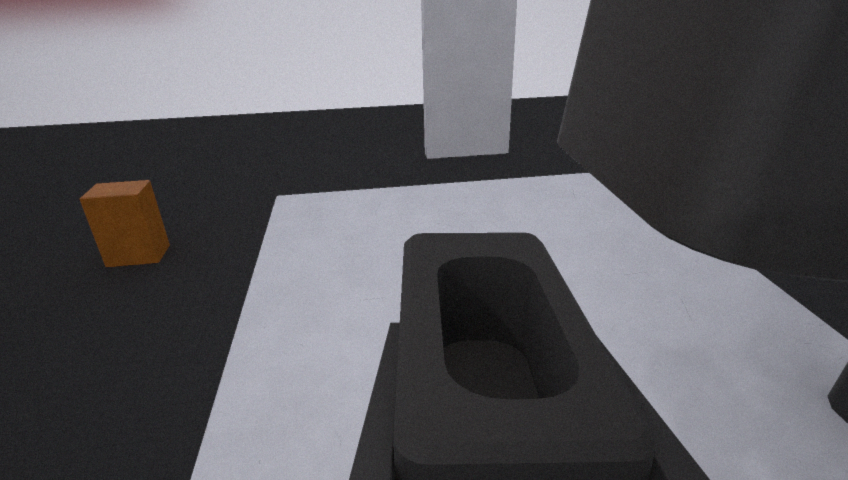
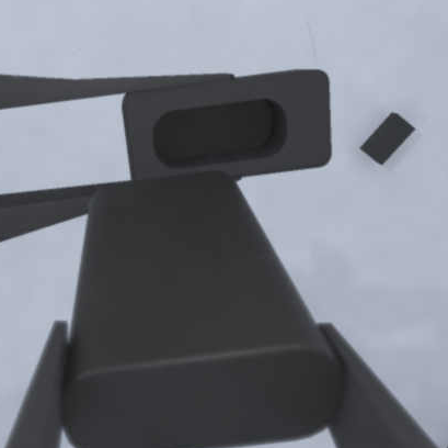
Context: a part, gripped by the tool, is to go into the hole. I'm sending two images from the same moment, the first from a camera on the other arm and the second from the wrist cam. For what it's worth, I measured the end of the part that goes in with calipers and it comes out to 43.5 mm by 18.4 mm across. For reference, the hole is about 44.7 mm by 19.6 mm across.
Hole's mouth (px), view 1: [496, 311]
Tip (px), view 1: [672, 187]
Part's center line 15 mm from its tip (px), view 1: [721, 44]
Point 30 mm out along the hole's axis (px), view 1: [507, 137]
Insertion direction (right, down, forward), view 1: [0.00, 0.92, 0.39]
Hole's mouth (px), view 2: [220, 134]
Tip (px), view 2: [164, 206]
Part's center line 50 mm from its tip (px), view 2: [181, 296]
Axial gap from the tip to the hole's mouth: 28.9 mm
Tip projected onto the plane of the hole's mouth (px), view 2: [159, 186]
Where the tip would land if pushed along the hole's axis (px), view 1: [631, 396]
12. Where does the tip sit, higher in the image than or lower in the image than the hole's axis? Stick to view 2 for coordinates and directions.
Lower
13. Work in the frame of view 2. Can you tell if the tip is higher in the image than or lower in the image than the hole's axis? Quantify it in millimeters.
Lower, 17.4 mm
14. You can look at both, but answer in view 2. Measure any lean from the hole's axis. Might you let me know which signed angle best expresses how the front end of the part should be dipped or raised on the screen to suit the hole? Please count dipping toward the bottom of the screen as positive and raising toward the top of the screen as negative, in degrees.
+7.7°
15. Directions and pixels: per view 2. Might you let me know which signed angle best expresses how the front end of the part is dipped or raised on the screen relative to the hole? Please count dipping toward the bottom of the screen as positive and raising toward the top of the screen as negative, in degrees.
-7.7°
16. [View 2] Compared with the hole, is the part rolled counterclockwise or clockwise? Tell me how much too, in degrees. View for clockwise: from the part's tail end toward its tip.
Counterclockwise, 0.4°
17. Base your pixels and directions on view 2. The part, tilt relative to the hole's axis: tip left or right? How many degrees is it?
Left, 0.5°
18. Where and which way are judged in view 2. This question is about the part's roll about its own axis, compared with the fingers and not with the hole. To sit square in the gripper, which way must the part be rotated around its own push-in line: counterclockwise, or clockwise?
It must be rotated clockwise, by 8.9 degrees.
